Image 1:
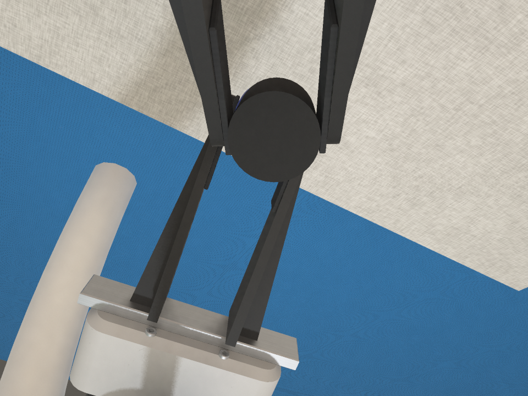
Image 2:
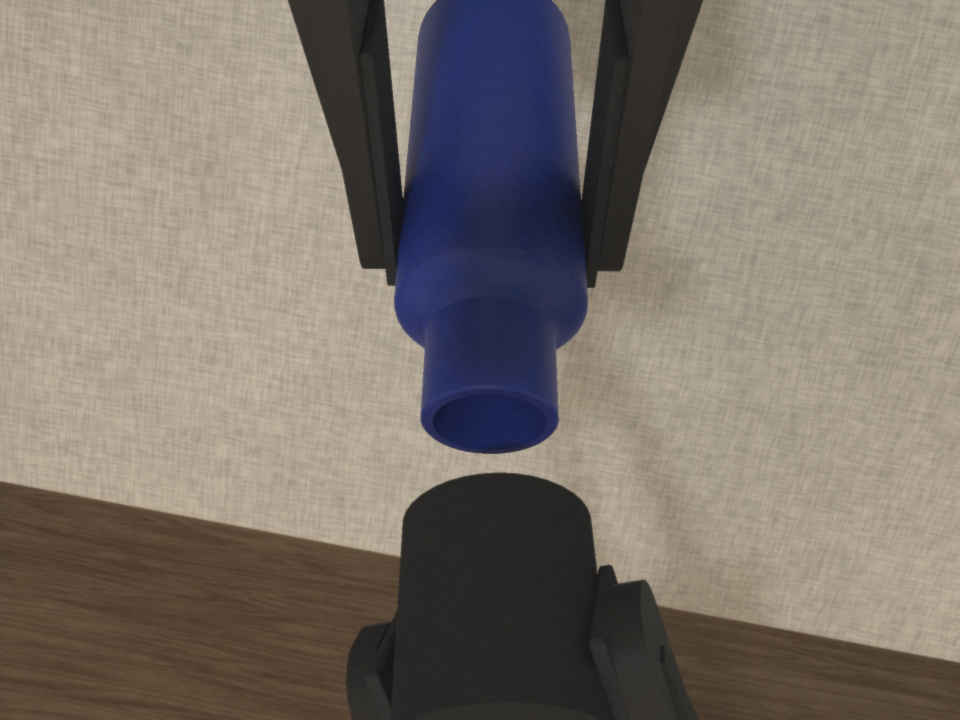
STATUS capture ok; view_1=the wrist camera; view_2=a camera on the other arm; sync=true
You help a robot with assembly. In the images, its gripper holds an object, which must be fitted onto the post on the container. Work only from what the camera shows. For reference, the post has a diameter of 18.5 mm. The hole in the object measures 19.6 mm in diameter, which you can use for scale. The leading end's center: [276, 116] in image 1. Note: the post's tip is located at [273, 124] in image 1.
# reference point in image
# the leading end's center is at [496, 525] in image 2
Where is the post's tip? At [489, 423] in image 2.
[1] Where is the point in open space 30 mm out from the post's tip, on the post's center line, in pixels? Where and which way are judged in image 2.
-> [486, 656]
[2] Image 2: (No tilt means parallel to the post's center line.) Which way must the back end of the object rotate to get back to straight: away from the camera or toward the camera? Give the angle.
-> Away from the camera, 9°
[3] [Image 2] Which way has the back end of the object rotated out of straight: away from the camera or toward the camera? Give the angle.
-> Toward the camera, 9°
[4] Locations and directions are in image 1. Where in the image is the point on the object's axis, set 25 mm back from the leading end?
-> [274, 136]
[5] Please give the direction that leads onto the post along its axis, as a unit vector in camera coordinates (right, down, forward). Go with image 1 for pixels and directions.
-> [-0.03, -0.23, 0.97]
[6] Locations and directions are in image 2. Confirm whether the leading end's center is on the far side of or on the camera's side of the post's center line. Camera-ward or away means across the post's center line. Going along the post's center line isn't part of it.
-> Far side
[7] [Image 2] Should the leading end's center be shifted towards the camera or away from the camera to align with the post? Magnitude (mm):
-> Towards, 3.2 mm
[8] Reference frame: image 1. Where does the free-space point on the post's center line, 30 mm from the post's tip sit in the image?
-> [279, 132]
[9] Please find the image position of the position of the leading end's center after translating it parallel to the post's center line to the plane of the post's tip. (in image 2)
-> [497, 434]
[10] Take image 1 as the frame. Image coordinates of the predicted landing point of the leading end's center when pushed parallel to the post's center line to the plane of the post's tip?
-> [274, 114]
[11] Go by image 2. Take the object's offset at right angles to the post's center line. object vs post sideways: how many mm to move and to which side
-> 1.1 mm, left
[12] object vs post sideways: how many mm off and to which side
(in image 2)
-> 1.1 mm, right
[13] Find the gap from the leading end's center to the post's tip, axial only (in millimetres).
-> 13.0 mm
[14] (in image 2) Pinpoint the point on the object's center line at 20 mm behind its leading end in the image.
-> [500, 681]
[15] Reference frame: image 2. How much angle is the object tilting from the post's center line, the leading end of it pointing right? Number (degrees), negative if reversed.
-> -2
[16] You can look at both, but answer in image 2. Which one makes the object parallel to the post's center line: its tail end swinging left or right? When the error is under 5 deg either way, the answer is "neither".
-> neither
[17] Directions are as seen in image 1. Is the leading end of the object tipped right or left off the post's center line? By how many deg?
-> Right, 5 deg
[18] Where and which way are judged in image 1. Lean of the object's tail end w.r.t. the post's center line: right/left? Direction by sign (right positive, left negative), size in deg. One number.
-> -5
